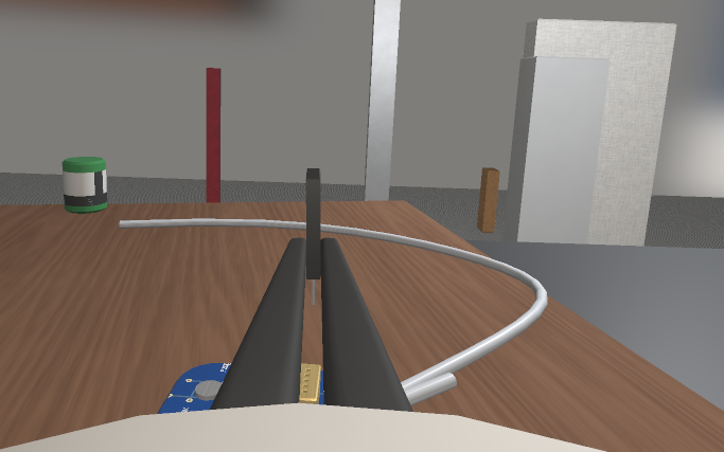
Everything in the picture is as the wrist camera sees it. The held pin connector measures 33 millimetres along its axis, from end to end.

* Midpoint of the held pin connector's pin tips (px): (313, 295)
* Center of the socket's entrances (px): (306, 380)
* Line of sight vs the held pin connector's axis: 65.7°
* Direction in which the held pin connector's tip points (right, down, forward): [0.00, 0.98, 0.19]
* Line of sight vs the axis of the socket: 58.2°

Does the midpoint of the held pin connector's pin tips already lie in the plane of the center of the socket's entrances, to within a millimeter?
No
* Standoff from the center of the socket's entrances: 23.5 mm
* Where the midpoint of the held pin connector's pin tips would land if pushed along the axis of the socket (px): (310, 376)
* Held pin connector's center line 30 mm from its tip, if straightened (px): (317, 184)

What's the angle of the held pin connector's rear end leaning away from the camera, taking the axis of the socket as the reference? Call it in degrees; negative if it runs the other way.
-0.9

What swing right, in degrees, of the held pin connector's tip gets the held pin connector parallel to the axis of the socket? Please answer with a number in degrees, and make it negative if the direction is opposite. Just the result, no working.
-2.0

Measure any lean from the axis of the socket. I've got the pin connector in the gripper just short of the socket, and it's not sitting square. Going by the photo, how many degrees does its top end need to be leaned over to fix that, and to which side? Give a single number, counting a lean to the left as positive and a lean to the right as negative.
-2.0°

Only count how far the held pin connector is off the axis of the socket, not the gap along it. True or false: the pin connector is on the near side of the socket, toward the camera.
False
